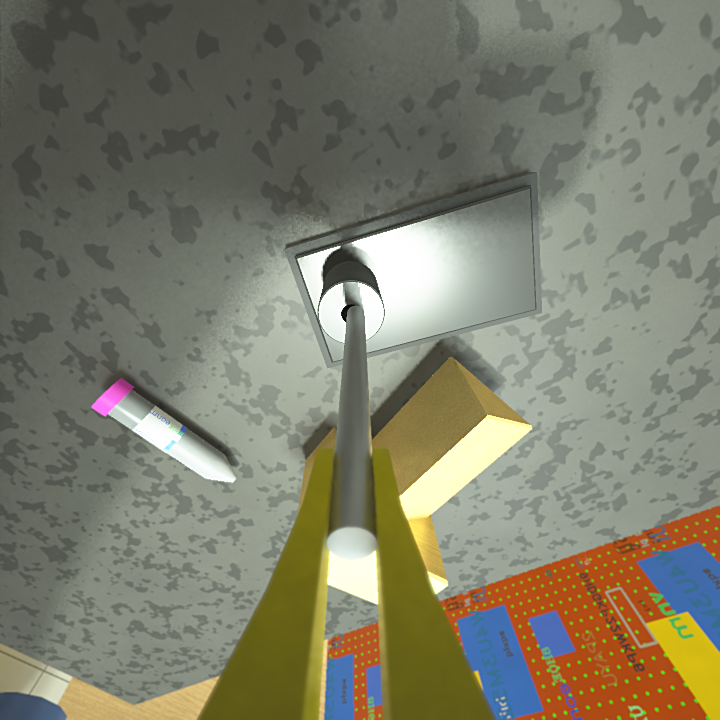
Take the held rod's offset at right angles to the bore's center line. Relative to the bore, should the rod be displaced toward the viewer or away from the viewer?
Away from the viewer
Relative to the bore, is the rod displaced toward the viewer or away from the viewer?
Toward the viewer
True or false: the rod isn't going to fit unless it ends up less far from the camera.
False
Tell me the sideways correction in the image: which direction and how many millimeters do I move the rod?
Left, 1.3 mm
